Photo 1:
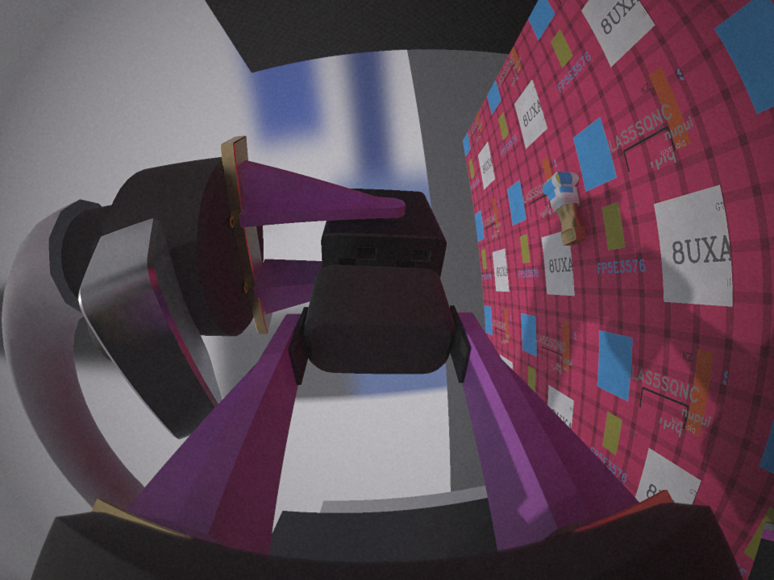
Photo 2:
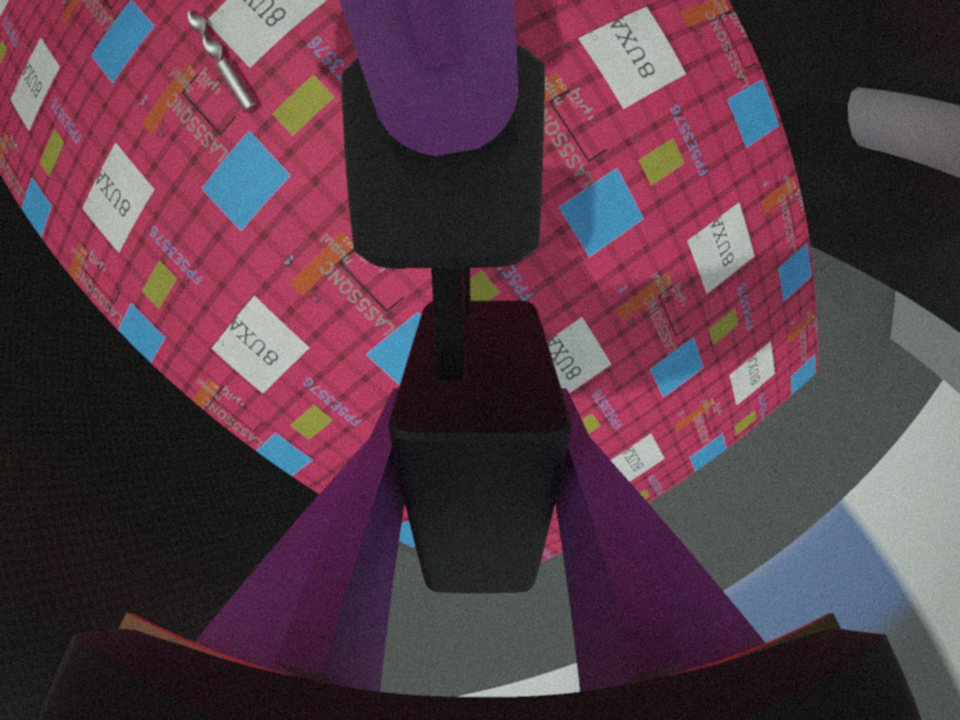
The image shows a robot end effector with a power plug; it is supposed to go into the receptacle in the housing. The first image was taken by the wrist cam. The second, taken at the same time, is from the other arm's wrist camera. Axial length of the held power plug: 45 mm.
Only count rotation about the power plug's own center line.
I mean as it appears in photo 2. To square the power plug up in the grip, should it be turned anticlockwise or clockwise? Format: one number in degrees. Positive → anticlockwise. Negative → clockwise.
4
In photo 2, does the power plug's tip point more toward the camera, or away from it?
Away
